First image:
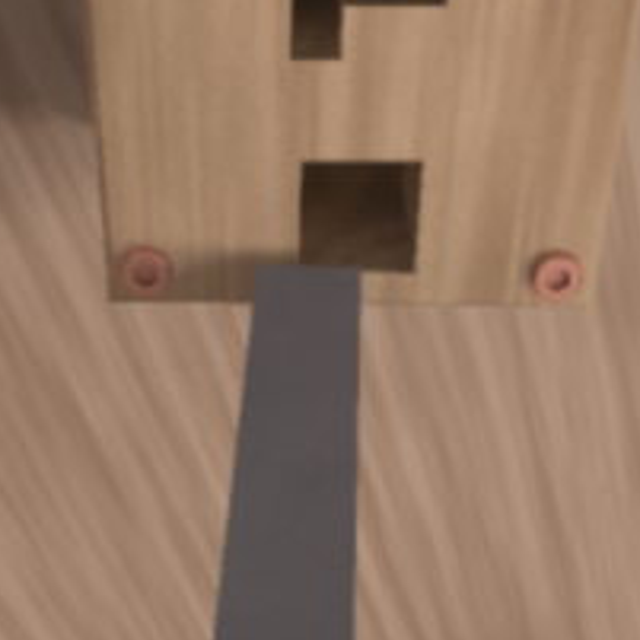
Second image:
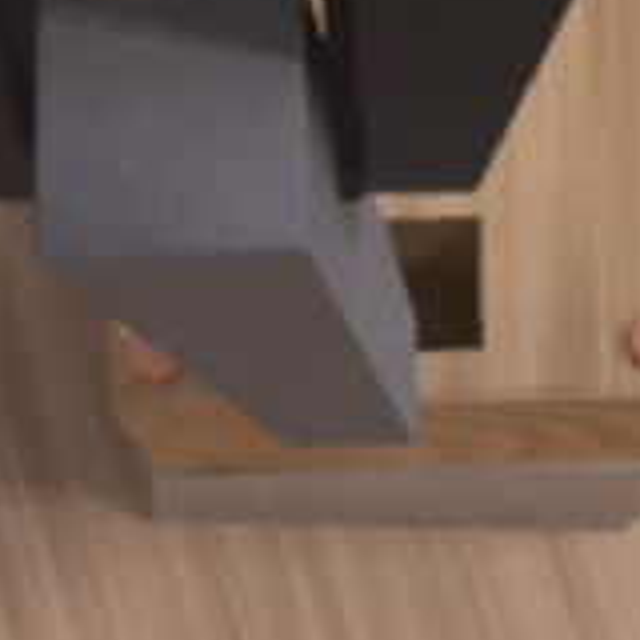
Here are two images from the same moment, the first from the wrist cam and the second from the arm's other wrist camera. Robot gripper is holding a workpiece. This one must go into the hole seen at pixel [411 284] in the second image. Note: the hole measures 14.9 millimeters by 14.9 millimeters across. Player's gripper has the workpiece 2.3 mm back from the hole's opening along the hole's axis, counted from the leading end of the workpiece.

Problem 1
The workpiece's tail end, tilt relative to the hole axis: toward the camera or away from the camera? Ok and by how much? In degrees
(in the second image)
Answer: toward, 7.3°
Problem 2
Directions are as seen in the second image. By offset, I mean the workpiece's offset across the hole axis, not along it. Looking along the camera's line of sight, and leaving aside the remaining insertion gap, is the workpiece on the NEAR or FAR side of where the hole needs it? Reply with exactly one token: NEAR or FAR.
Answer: NEAR
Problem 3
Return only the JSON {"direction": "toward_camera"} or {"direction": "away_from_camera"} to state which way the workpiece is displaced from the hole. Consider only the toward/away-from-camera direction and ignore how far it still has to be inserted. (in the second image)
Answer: {"direction": "toward_camera"}
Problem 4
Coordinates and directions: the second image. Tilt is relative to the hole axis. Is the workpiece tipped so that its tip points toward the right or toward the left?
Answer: Its tip points toward the right.
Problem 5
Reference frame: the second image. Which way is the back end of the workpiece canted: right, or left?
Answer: It's canted left.
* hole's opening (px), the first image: [359, 218]
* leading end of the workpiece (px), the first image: [308, 308]
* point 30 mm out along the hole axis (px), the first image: [367, 337]
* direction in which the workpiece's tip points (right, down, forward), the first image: [0.06, -0.71, 0.70]
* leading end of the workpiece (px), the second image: [353, 383]
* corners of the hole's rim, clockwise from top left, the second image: [341, 219], [481, 215], [483, 350], [341, 353]
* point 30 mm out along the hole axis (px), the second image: [403, 172]
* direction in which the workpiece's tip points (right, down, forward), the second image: [0.13, 0.07, 0.99]
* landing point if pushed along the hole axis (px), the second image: [354, 389]
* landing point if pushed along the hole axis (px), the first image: [308, 299]
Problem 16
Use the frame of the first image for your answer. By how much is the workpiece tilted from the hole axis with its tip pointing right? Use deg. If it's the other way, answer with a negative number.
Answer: 2.4
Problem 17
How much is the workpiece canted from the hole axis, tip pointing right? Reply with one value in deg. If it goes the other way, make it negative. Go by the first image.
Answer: 2.4
